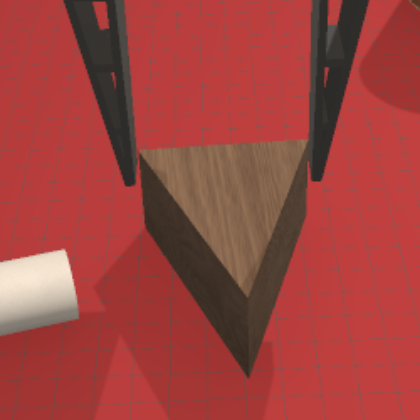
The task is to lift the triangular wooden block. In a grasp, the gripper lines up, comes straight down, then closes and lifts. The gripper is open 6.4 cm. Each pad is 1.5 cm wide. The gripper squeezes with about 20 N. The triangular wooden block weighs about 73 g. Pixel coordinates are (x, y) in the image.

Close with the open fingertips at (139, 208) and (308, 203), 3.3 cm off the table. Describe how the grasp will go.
It's held firmly, and lifts cleanly.
